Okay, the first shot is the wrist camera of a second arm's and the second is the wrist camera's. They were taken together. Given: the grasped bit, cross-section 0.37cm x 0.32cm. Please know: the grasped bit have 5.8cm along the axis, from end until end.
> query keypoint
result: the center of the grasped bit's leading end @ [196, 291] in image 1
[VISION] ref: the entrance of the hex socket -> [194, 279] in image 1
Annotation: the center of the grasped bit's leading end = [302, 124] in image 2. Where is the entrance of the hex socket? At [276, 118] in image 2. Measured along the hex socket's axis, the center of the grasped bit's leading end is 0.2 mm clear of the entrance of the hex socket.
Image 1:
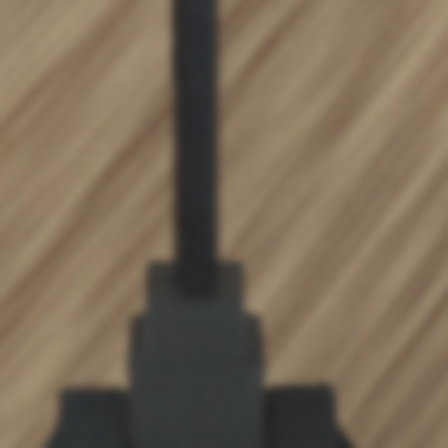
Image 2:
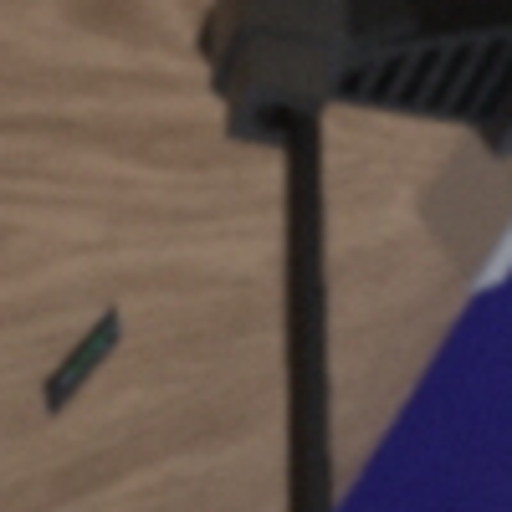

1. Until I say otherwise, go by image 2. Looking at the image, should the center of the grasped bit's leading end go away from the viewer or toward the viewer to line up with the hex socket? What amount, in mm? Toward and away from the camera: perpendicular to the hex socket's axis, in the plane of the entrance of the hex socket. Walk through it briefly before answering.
Image 2: leading end at [302, 124], hex socket at [276, 118]
Image 1: leading end at [196, 291], hex socket at [194, 279]
Let g be the gap along the axis, d the offset away from image 2's camera, and s the offset to the right in image 2
s ≈ 2.2 mm
In image 2 it looks 0.5 mm out along the axis: 0.76 g + 0.65 d - 0.01 s = 0.5
In image 1 it looks 0.1 mm across the axis (right is positive): -0.96 d + 0.29 s = 0.1
Solving: g = 0.2 mm, d = 0.6 mm
So: 0.6 mm toward
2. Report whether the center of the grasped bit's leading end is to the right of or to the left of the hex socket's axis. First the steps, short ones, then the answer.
Leading end at [302, 124], hex socket at [276, 118]
Gap along the axis ≈ 0.2 mm
Pushed straight in, it lands at [302, 123]
Its miss has a component of 26.4 px to the right
Scale that way ≈ 11.85 px/mm
Offset = 26.4 / 11.85 = 2.2 mm
So: right
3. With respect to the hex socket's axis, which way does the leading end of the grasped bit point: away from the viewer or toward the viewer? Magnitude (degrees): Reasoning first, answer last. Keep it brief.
Leading end at [302, 124]
30 mm back along its center line: [308, 427]
If it were straight, that would be at [302, 429]
The difference has a component of 1.7 px toward the viewer
At about 6.68 px/mm, that's 1.7 / 6.68 = 0.3 mm
Its rear end leans asin(0.3 / 30) = 1° that way, so its leading end points away from the viewer
So: 1 deg away
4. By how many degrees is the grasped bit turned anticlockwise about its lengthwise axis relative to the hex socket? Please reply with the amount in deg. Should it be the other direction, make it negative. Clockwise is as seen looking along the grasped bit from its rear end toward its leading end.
18
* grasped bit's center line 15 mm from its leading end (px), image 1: [196, 112]
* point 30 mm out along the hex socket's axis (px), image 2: [272, 423]
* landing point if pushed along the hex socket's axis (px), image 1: [196, 293]
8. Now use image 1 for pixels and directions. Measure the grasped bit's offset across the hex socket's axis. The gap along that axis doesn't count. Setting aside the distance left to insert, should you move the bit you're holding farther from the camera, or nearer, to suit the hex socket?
Farther
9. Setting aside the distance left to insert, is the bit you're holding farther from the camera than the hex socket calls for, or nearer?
Nearer
